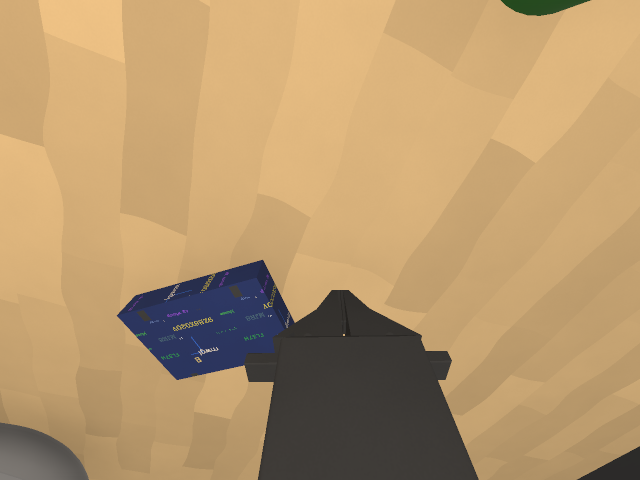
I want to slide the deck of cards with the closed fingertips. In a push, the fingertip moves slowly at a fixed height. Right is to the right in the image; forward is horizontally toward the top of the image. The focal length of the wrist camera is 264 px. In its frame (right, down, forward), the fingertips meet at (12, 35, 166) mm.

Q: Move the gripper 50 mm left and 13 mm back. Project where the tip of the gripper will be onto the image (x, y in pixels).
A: (262, 311)

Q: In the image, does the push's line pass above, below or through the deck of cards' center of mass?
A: Through it

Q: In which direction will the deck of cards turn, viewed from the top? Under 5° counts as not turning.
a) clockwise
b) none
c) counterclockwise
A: b

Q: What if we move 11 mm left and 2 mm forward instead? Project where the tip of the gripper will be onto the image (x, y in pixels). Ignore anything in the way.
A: (321, 293)

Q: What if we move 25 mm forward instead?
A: (341, 262)

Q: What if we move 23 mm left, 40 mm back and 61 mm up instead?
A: (297, 441)

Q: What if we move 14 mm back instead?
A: (339, 312)

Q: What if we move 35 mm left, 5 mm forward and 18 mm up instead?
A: (279, 310)
